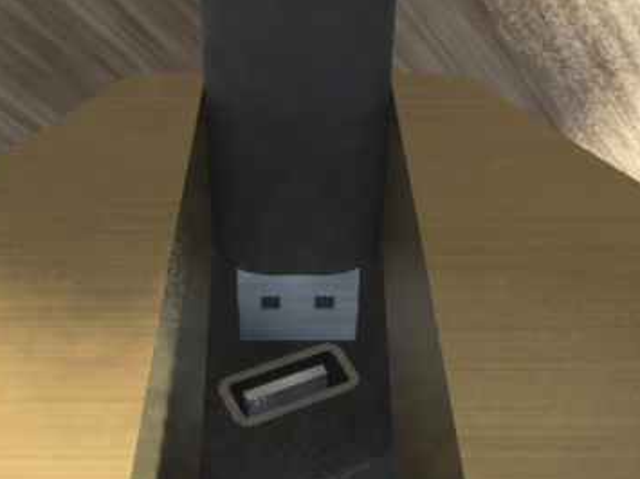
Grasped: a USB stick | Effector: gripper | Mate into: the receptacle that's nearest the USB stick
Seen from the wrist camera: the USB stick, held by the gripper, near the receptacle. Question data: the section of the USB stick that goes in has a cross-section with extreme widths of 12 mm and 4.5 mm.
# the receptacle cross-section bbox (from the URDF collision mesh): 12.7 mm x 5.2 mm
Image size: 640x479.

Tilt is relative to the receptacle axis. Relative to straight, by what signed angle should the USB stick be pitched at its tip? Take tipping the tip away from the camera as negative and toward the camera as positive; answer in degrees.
+2.5°
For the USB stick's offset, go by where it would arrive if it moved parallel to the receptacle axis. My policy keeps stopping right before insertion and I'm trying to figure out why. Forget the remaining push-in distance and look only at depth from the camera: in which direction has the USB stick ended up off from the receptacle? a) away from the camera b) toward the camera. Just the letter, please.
b
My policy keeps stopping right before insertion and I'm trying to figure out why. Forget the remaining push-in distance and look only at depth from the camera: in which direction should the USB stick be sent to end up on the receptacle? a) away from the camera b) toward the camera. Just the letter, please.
a
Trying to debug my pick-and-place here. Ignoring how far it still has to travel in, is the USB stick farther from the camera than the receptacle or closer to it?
Closer
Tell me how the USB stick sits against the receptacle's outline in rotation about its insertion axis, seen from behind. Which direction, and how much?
Clockwise, 25.3 degrees
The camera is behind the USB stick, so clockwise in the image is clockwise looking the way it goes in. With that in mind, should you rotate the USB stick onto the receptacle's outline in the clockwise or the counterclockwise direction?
Rotate it in the counterclockwise direction.
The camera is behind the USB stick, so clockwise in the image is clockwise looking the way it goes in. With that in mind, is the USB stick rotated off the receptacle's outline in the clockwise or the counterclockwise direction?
It's rotated off in the clockwise direction.
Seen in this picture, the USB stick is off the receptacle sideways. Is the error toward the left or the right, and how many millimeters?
Toward the right, 0.8 mm
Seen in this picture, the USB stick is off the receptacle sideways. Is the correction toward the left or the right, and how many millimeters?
Toward the left, 0.8 mm
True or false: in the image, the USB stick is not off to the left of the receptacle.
True
